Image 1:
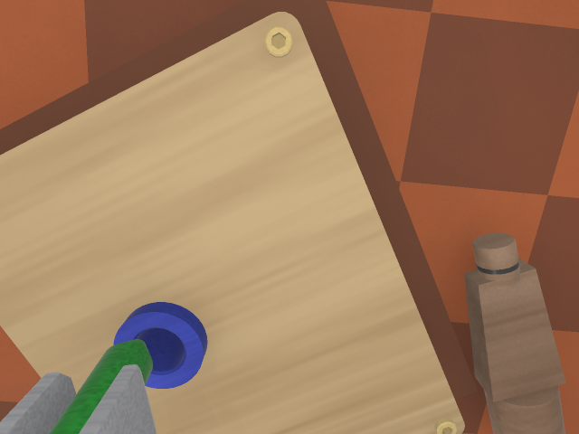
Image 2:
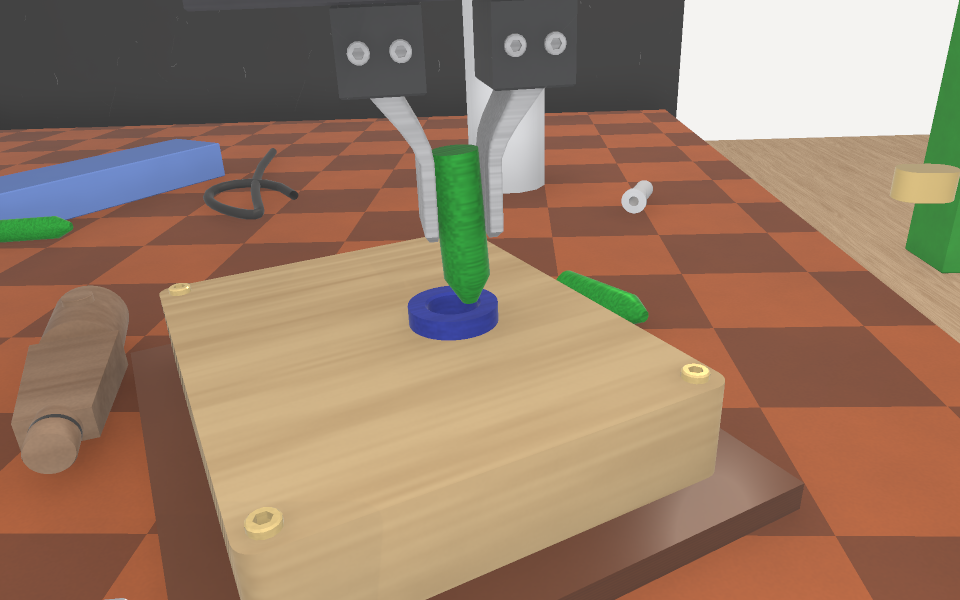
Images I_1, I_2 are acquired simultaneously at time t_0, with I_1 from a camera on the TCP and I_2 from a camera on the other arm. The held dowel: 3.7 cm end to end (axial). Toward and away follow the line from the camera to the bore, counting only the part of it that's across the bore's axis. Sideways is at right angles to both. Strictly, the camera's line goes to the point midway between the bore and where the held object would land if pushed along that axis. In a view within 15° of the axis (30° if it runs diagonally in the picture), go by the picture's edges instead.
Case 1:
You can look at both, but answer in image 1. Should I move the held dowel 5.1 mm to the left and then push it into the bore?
No. That move goes the wrong way. Swing the held dowel's back end 3° to the left, pivoting on its tip. Move the held dowel 5.1 mm to the right. Then guide it straight in.
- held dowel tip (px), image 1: (137, 345)
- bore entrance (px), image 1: (158, 351)
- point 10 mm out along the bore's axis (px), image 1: (142, 380)
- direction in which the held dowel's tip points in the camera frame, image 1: [-0.07, -0.26, 0.96]
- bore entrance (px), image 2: (452, 302)
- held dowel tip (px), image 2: (469, 300)
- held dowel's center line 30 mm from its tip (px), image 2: (456, 179)
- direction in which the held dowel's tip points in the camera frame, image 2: [0.09, 0.91, 0.41]
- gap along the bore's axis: 1.6 mm
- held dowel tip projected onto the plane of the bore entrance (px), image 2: (470, 306)
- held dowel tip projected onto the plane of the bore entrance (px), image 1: (140, 341)
